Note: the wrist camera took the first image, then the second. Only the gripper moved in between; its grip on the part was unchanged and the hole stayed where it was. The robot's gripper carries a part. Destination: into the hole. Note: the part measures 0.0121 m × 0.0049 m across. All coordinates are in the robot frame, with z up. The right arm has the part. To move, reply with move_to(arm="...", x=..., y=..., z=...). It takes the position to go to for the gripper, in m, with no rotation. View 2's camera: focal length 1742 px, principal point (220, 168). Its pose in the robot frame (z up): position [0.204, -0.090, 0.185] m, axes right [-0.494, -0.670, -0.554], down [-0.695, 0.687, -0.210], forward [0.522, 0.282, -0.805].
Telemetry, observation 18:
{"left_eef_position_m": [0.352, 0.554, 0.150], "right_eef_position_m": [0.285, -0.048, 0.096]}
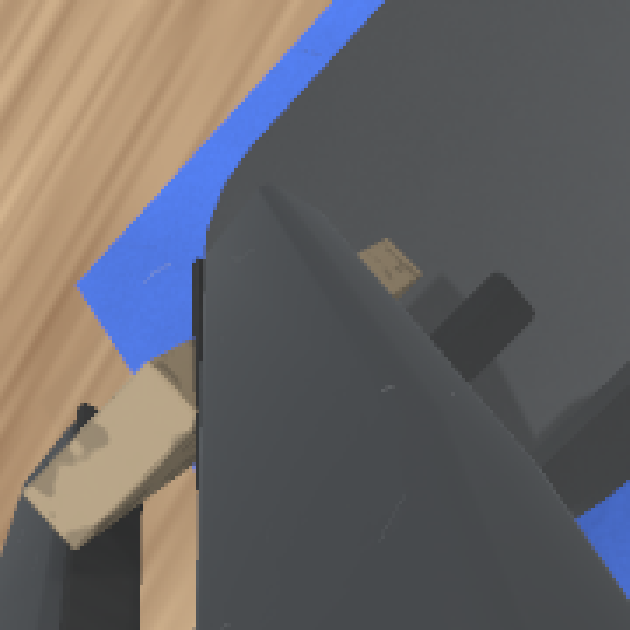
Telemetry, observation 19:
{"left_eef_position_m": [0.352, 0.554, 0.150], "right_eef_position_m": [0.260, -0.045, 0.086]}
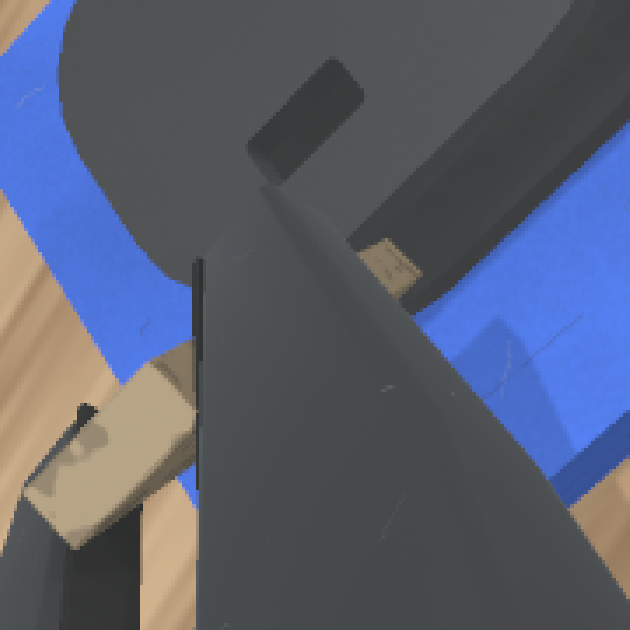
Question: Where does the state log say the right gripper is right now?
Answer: [0.260, -0.045, 0.086]

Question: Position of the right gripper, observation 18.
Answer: [0.285, -0.048, 0.096]
